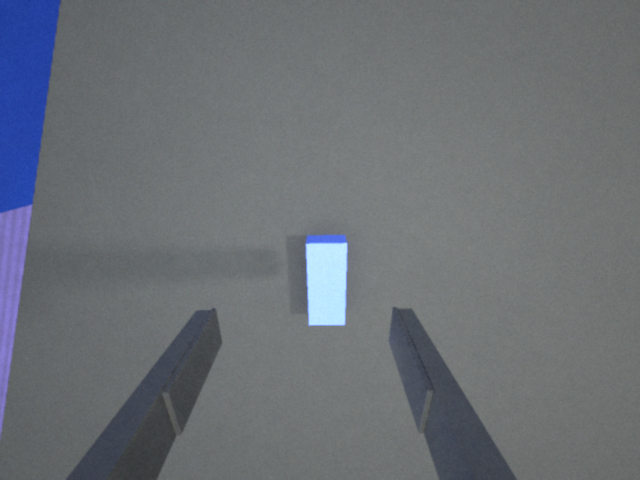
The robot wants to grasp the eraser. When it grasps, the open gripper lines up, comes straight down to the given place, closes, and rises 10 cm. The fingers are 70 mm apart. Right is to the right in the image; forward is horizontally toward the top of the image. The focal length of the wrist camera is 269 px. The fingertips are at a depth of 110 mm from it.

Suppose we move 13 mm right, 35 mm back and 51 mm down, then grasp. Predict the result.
It's held firmly, and lifts cleanly.

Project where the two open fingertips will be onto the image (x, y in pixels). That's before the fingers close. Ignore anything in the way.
(276, 314) and (385, 313)

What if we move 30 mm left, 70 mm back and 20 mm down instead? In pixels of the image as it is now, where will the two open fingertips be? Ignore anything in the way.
(196, 398) and (317, 397)

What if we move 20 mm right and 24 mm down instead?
(277, 292) and (419, 291)

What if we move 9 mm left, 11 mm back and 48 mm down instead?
(234, 285) and (352, 284)

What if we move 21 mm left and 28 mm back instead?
(183, 375) and (338, 374)

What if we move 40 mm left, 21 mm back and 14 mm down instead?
(153, 341) and (296, 340)

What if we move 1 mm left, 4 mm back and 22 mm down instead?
(234, 302) and (376, 301)

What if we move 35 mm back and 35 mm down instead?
(248, 333) and (369, 332)

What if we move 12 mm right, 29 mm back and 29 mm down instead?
(267, 331) and (394, 330)
